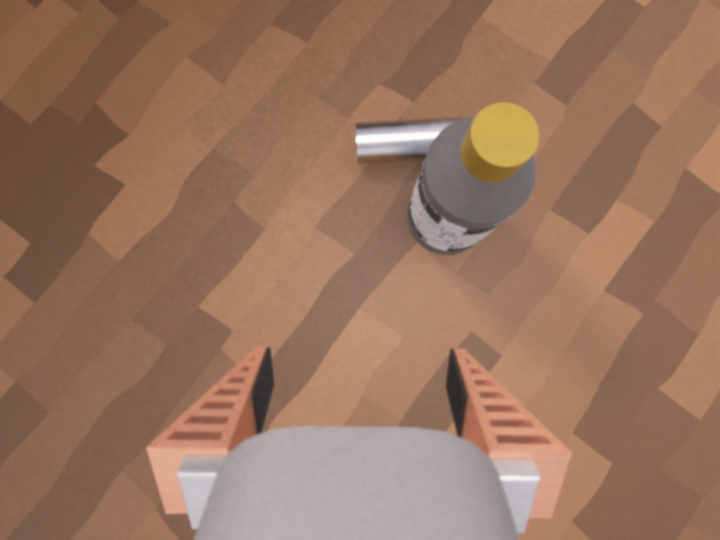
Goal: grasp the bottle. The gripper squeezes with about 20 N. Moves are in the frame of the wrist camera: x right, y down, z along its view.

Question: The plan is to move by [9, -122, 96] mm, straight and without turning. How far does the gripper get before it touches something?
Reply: About 85 mm

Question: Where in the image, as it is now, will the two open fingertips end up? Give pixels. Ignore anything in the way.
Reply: [321, 121] and [430, 122]

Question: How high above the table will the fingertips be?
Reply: 56 mm

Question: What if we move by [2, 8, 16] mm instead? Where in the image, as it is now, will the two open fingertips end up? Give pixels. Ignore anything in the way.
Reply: [285, 378] and [444, 379]

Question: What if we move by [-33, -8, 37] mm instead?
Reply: [214, 329] and [356, 330]

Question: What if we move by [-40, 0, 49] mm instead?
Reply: [209, 343] and [343, 345]

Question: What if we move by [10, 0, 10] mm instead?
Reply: [302, 360] and [467, 361]

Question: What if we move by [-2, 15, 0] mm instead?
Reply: [267, 406] and [442, 408]

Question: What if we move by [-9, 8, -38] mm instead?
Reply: [214, 422] and [441, 424]

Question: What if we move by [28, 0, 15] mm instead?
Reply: [349, 357] and [509, 359]

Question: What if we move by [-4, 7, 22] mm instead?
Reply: [274, 370] and [428, 372]
